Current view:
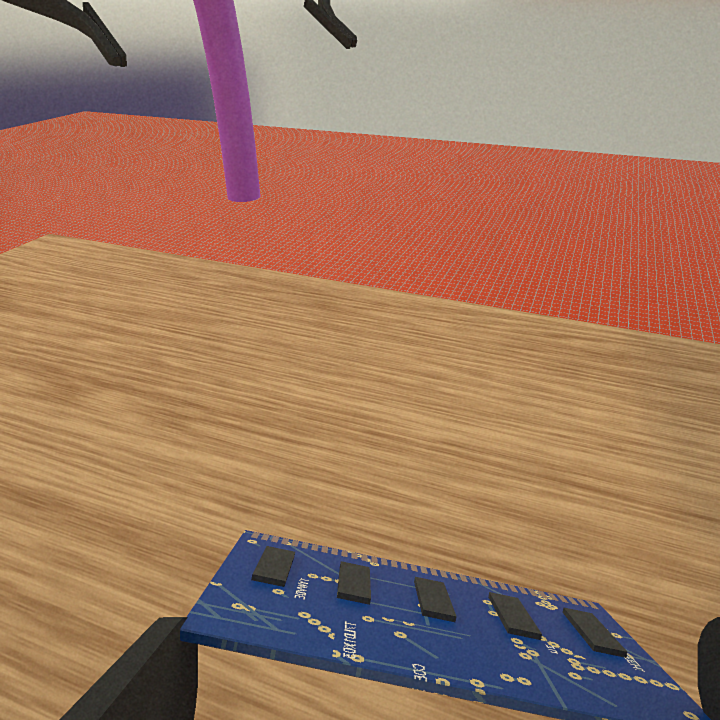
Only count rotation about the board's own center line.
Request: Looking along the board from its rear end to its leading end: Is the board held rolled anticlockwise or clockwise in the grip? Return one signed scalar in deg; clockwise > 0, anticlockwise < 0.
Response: +11.7
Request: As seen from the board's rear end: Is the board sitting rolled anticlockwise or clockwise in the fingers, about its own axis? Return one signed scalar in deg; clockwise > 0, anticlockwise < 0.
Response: +11.7
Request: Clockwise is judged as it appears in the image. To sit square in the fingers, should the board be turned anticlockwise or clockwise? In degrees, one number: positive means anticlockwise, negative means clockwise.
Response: +11.7
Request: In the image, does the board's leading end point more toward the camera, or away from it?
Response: away
